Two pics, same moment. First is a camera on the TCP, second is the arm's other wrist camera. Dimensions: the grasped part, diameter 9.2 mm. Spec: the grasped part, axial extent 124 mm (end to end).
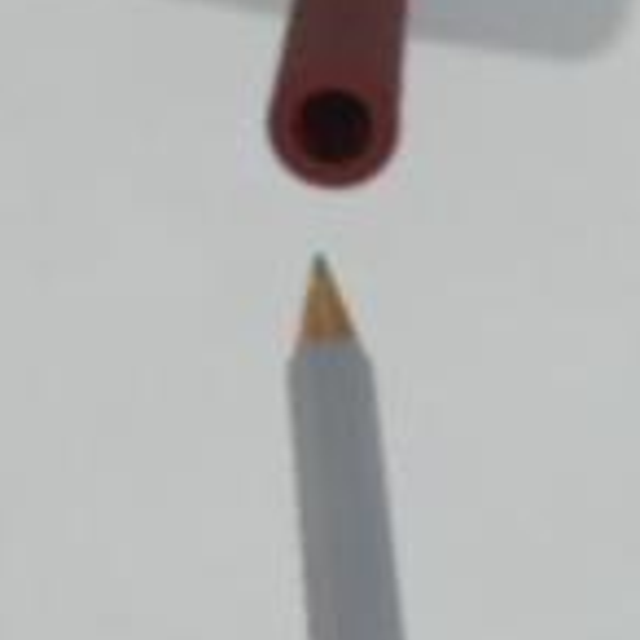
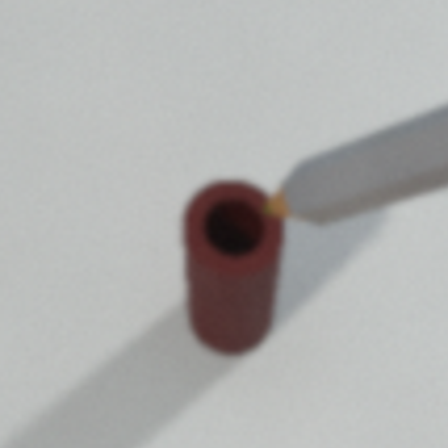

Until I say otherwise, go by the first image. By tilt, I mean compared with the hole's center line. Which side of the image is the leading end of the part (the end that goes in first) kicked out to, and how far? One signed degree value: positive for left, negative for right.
10°
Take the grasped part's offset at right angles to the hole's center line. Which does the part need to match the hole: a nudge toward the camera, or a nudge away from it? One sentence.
It needs a nudge toward the camera.
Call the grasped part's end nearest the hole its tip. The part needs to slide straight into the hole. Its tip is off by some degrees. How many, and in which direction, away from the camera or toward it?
22 degrees, toward the camera.
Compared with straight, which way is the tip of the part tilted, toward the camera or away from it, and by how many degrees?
Toward the camera, 22°
